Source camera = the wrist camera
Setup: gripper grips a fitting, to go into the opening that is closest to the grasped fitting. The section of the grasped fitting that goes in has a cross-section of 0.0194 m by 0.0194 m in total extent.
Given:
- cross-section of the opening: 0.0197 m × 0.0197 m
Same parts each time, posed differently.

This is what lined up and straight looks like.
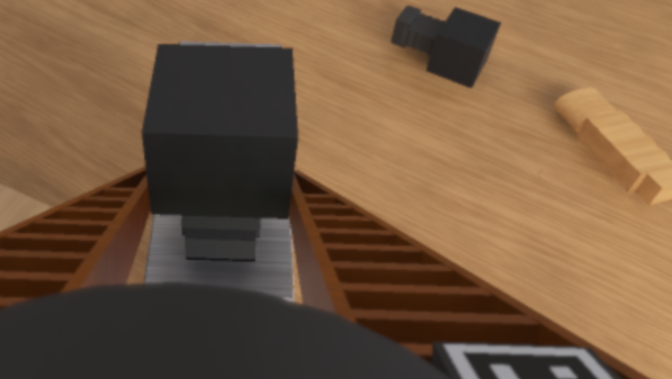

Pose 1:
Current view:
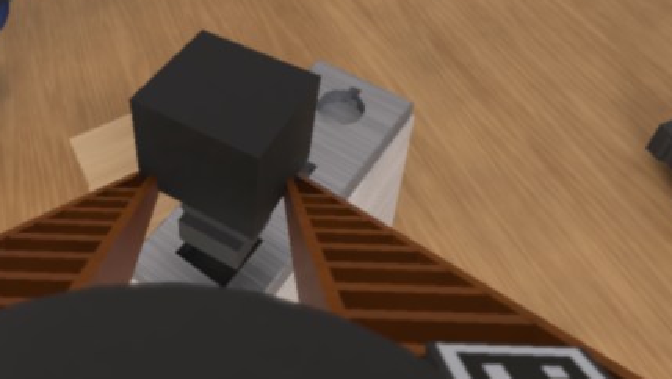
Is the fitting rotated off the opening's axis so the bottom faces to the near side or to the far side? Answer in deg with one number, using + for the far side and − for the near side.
-2.3
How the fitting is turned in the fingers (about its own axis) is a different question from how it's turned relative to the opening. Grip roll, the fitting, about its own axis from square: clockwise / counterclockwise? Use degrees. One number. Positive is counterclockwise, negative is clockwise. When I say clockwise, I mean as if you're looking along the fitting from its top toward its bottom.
-29.4
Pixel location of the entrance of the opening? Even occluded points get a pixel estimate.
(219, 246)
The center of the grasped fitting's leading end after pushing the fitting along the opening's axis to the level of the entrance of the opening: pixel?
(228, 251)
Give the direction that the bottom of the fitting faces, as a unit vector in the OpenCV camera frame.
[-0.02, 0.74, 0.67]
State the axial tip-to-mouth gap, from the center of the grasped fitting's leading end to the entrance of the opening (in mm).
11.9 mm

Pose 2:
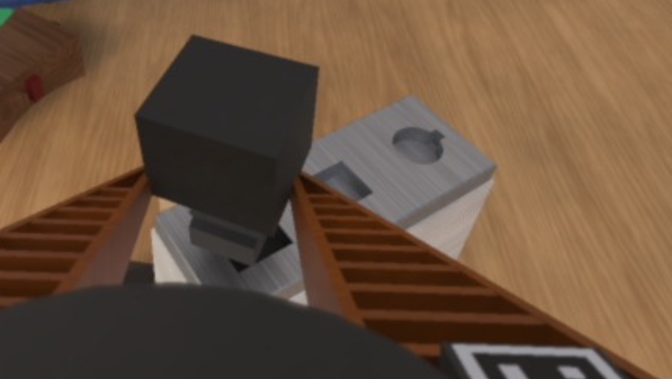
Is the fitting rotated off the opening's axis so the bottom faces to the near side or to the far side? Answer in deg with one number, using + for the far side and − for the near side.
2.2
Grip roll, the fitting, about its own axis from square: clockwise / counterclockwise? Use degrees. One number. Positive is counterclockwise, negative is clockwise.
-21.1
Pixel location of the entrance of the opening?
(248, 233)
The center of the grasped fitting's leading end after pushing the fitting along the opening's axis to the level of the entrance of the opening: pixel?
(234, 239)
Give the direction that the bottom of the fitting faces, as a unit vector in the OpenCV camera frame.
[0.02, 0.73, 0.69]
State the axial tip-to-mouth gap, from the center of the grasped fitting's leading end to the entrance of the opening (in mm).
5.1 mm

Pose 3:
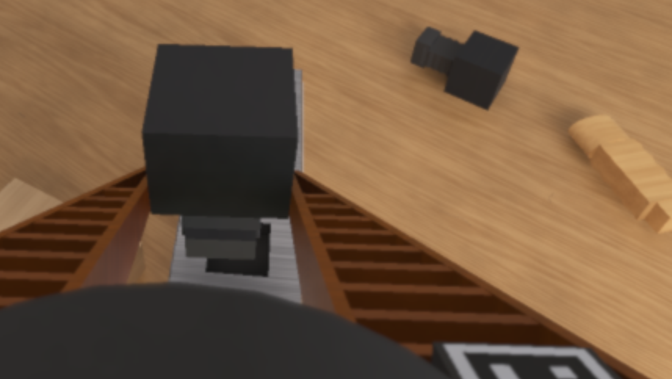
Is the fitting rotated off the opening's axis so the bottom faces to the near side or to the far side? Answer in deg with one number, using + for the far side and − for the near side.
-0.1
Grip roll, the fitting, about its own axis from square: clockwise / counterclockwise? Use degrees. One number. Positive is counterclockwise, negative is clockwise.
0.0
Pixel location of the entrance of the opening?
(239, 246)
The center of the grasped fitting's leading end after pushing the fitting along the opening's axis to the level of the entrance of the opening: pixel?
(221, 263)
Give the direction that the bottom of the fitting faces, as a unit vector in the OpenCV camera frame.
[-0.02, 0.74, 0.67]
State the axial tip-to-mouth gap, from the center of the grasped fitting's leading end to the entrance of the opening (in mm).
17.6 mm

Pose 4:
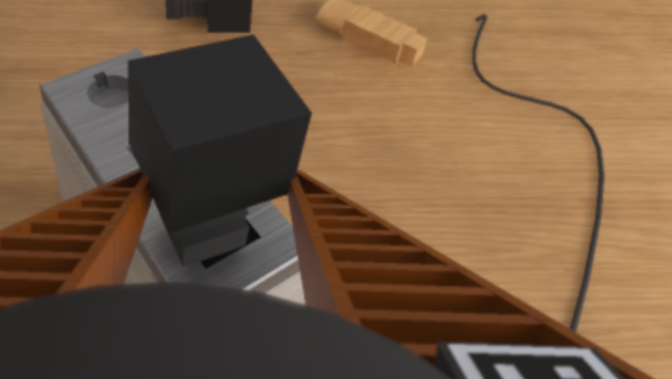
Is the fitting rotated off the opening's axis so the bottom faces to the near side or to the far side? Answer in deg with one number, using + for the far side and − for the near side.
-0.3
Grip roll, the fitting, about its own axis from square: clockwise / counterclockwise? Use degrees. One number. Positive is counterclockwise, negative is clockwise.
26.4
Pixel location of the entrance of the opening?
(215, 228)
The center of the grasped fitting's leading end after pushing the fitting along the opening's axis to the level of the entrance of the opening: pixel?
(201, 236)
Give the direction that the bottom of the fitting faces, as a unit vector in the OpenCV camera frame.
[-0.10, 0.75, 0.66]
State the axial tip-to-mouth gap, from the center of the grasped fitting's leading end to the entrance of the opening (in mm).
3.1 mm

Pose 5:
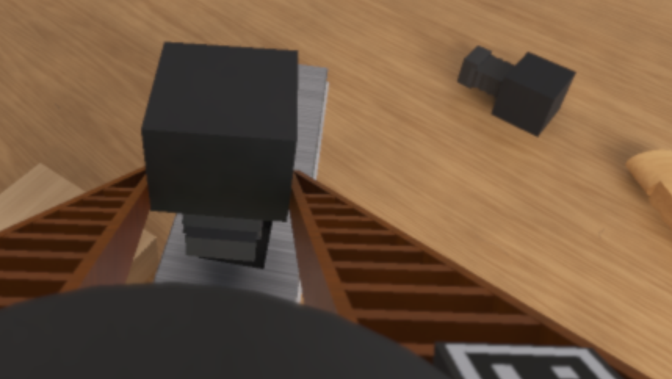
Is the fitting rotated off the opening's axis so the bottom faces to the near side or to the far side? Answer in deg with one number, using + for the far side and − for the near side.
2.3
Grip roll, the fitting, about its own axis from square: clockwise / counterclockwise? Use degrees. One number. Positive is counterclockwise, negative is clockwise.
-3.3
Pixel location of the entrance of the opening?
(237, 236)
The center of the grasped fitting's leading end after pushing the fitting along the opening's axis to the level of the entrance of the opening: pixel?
(223, 245)
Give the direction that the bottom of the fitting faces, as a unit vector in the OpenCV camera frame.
[-0.02, 0.74, 0.67]
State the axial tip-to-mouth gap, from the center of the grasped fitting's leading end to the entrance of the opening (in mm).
7.5 mm

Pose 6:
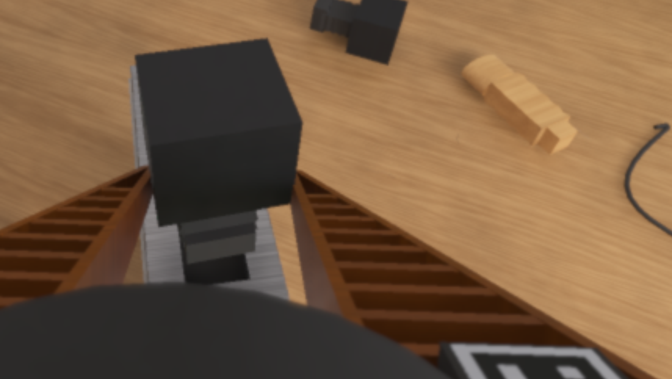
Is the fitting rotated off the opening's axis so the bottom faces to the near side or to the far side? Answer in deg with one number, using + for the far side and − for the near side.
-2.3
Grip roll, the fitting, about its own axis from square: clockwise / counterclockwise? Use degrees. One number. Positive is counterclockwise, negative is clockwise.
14.2
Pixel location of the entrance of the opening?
(213, 254)
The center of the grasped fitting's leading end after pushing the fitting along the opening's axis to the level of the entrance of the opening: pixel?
(213, 254)
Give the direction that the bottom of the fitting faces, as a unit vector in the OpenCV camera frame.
[-0.02, 0.74, 0.67]
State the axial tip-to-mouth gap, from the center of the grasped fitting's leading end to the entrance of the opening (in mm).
13.9 mm

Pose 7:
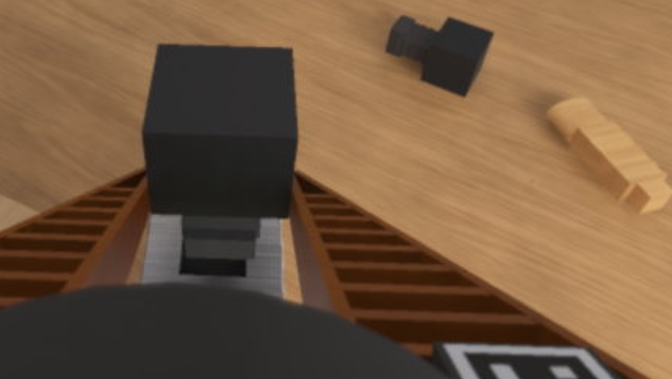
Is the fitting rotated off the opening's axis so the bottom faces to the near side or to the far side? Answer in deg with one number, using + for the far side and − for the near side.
0.0
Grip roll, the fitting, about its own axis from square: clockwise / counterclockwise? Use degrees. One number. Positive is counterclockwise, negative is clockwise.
0.0
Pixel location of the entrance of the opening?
(214, 246)
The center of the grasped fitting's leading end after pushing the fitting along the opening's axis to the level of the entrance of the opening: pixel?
(221, 245)
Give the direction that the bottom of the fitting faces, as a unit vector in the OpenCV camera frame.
[-0.02, 0.74, 0.67]
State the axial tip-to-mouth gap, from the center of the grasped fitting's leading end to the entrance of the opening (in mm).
7.8 mm
